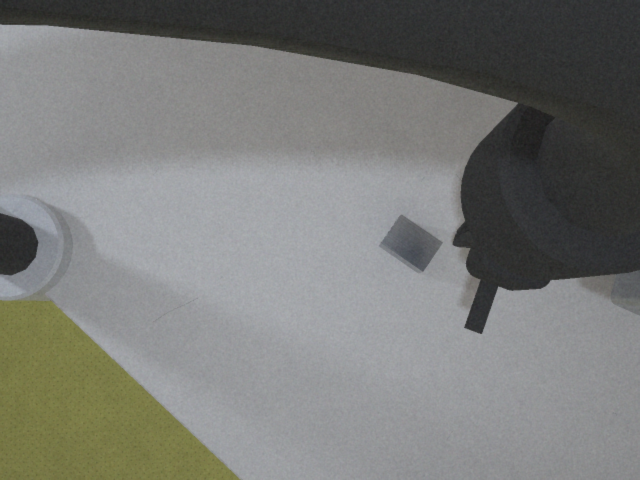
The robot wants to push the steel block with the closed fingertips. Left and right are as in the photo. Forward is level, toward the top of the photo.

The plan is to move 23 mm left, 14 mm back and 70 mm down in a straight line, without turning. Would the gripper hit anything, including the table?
Yes
